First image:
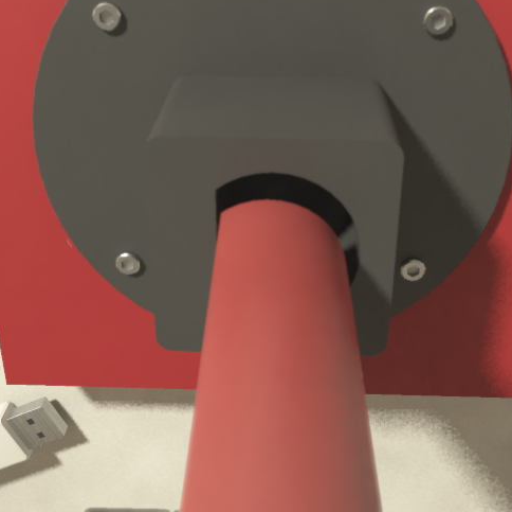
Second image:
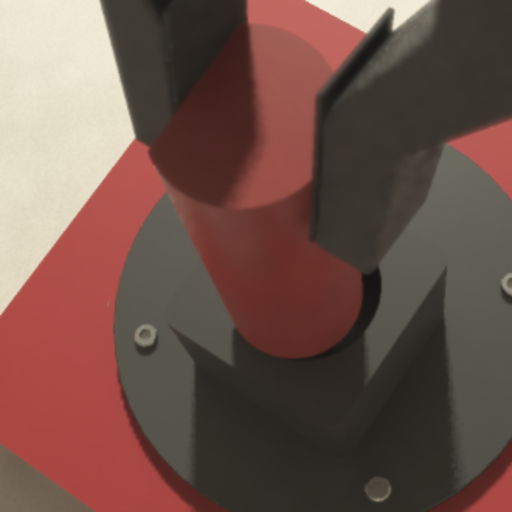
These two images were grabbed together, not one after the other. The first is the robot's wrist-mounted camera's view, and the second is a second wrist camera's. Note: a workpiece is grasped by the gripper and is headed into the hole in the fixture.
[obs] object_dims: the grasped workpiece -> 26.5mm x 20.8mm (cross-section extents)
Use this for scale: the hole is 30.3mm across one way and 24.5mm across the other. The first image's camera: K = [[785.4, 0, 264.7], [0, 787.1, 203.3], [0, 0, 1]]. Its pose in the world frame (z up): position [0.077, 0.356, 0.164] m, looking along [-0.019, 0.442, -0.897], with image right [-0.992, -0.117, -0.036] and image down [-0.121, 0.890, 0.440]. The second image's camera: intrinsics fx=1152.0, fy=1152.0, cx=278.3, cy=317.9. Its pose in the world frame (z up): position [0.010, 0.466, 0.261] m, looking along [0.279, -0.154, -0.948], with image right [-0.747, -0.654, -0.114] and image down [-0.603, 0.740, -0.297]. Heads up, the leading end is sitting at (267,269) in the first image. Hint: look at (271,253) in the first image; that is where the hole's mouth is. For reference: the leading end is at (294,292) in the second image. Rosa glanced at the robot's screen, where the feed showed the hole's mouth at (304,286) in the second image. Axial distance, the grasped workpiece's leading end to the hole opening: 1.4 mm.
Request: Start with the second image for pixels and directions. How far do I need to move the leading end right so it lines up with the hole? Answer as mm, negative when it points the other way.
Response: 2.2

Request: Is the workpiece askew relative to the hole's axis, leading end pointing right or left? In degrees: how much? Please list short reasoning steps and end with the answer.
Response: Leading end at (294,292)
50 mm back along its center line: (265,194)
If it were straight, that would be at (261,188)
The difference has a component of 2.1 px right
At about 6.52 px/mm, that's 2.1 / 6.52 = 0.3 mm
Its rear end leans asin(0.3 / 50) = 0° that way
=> 0 degrees

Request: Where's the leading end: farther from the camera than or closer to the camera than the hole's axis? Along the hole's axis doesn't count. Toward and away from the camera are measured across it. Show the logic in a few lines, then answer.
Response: The second image: leading end at (294,292), hole at (304,286)
The first image: leading end at (267,269), hole at (271,253)
Let g be the gap along the axis, d the offset away from the second image's camera, and s the offset to the right in the second image
s ≈ -2.2 mm
In the second image it looks -0.5 mm out along the axis: 0.34 g + 0.94 d + 0.01 s = -0.5
In the first image it looks 2.8 mm out along the axis: 0.5 g - 0.53 d - 0.69 s = 2.8
Solving: g = 1.5 mm, d = -1.0 mm
=> Closer

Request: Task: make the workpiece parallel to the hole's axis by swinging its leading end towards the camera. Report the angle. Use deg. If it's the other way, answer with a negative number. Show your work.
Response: If it were straight, the workpiece would be seen about 20° from end-on
It's seen about 18° from end-on
Its rear end leans 20 - 18 = 2° closer to the camera, so its leading end points farther from the camera
=> 2
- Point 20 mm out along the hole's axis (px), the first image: (267,320)
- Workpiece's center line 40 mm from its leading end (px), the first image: (264,437)
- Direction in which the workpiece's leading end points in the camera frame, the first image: [0.01, -0.45, 0.89]
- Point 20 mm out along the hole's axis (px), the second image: (294,250)
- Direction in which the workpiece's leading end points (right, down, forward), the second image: [0.10, 0.28, 0.96]
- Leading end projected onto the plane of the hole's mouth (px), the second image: (295,294)
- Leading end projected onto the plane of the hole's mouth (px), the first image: (268,265)

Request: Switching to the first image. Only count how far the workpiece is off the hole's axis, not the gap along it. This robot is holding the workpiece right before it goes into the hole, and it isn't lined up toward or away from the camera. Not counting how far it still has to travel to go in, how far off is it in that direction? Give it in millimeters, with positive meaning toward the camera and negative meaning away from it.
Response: -2.4 mm

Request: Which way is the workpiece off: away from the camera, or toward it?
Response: away
